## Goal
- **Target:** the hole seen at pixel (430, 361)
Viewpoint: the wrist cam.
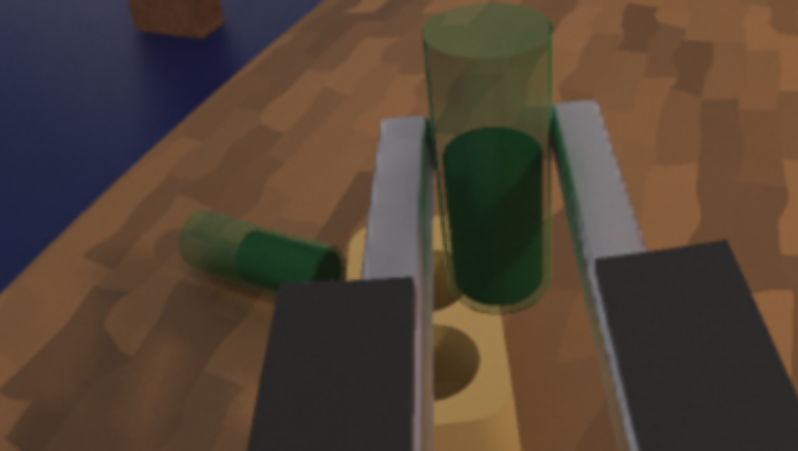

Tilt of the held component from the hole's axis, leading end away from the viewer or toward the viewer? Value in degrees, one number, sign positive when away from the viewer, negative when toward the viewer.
-1
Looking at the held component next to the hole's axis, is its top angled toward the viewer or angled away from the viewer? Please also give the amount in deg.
1° away
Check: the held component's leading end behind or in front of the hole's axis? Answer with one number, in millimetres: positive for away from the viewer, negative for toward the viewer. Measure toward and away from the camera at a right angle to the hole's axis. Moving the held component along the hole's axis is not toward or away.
-7.5
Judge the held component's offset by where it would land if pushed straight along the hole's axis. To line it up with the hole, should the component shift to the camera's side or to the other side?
the other side
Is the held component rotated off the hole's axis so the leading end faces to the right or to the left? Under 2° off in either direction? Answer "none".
Left
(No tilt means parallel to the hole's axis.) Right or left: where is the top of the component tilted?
right
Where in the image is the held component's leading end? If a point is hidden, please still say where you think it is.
[499, 279]
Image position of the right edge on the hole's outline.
[479, 353]
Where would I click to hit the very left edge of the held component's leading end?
[452, 285]
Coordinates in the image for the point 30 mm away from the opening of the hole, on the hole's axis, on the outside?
[412, 288]
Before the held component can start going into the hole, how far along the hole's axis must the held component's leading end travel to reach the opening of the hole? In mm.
36.1 mm
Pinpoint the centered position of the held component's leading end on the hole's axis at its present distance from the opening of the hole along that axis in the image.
[408, 271]
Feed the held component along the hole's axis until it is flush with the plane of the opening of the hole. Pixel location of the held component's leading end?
[510, 369]
